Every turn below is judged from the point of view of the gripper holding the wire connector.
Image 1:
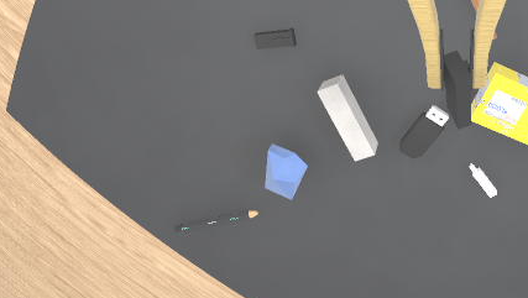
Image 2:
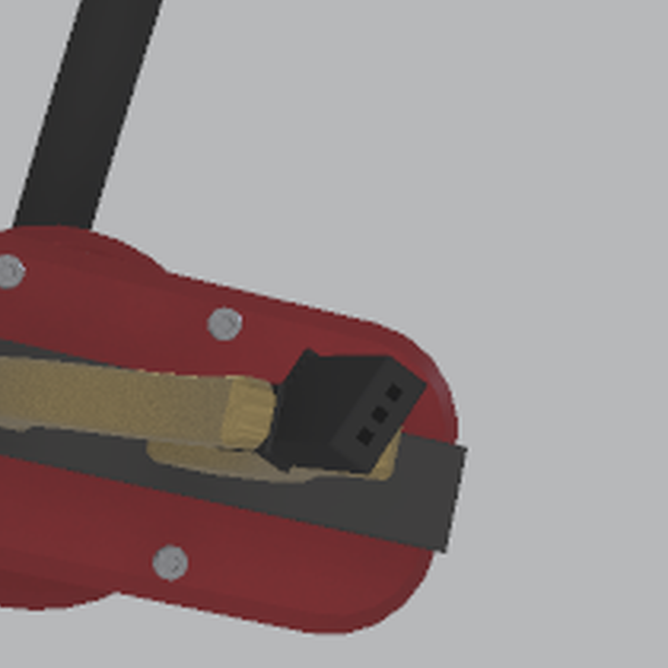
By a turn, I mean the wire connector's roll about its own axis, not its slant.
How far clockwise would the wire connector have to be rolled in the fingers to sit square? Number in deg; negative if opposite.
22
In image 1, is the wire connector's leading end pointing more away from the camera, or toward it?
away
